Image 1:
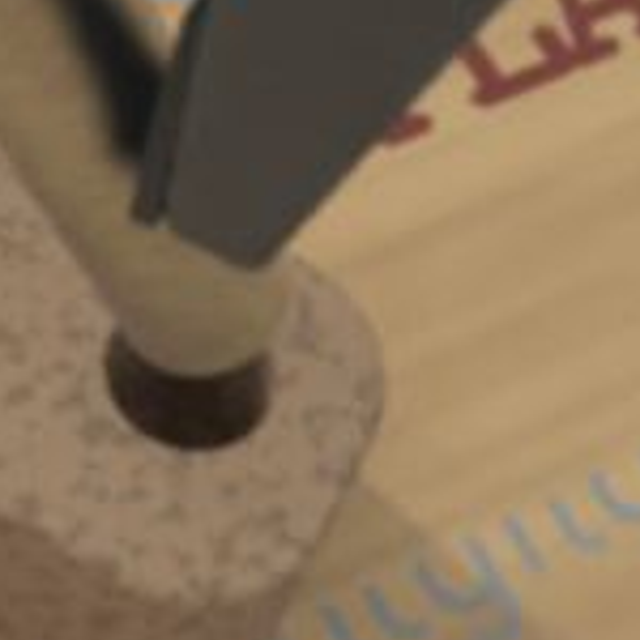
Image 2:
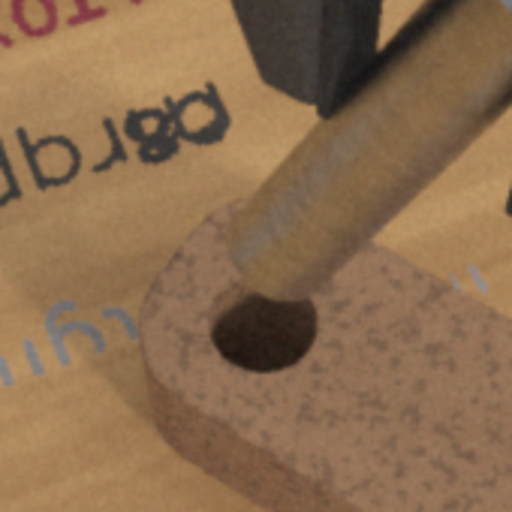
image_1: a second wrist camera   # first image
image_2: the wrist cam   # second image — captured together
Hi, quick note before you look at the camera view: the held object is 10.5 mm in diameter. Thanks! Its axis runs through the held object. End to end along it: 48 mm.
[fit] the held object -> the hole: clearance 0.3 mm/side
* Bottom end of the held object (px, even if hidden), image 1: (210, 300)
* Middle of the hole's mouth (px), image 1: (190, 370)
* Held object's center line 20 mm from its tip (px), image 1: (114, 140)
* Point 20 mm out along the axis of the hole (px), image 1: (245, 212)
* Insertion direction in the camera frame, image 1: [-0.11, 0.60, 0.79]
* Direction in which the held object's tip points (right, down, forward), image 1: [0.30, 0.55, 0.78]
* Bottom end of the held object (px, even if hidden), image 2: (271, 257)
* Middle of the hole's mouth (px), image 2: (263, 322)
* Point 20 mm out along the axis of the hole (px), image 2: (263, 227)
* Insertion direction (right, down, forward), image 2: [-0.11, 0.60, 0.79]
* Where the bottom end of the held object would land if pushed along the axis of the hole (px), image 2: (271, 311)
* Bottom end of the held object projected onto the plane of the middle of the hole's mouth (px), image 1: (179, 389)

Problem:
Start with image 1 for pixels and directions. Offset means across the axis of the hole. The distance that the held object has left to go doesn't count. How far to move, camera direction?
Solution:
1.5 mm away from the camera.

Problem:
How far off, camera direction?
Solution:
1.5 mm too close to the camera.

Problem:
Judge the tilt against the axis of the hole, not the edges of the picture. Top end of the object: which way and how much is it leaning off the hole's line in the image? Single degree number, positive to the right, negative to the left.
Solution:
-22°

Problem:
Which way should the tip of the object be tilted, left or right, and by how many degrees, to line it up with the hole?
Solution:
Left, 22 degrees

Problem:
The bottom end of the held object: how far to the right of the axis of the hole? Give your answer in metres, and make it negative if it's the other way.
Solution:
-0.0002

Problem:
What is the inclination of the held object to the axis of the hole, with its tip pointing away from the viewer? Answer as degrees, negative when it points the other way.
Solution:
+10

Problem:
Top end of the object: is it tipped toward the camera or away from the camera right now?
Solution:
toward

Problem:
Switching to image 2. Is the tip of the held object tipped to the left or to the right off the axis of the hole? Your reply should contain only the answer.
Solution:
Left
